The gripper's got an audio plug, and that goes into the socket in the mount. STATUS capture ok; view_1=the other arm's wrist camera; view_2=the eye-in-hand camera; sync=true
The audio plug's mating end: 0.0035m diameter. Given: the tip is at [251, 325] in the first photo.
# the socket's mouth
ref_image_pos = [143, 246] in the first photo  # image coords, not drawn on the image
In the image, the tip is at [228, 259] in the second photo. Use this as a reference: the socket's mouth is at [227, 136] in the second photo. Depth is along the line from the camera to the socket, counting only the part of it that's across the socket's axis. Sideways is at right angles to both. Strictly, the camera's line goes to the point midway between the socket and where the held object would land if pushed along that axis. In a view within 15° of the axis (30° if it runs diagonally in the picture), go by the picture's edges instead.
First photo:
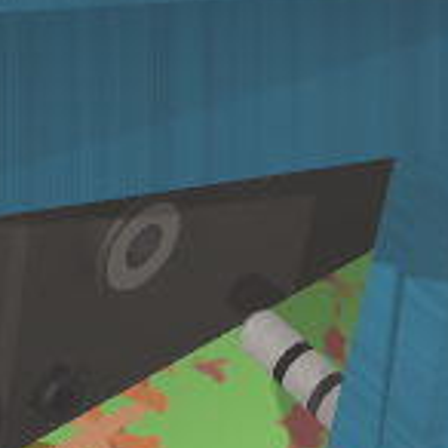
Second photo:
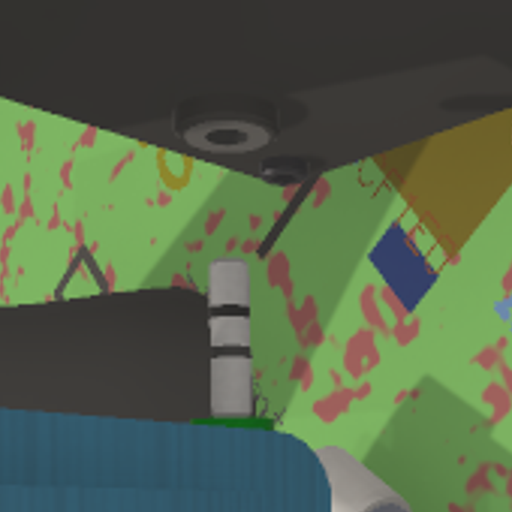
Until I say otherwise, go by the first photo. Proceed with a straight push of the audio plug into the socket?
Not yet. Tilt the audio plug's back end 5.3° toward the top of the picture, pivoting on its tip. Then push it straight in.
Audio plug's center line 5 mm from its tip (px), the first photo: [299, 368]
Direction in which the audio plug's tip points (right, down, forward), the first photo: [-0.62, -0.51, 0.59]
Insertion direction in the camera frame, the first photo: [-0.68, -0.44, 0.59]
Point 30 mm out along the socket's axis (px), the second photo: [231, 475]
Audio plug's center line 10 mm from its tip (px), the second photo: [231, 374]
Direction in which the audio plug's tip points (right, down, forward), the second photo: [-0.02, -1.00, -0.01]
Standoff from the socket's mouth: 11.0 mm
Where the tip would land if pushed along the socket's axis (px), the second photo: [227, 136]
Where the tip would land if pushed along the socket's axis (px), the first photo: [143, 246]
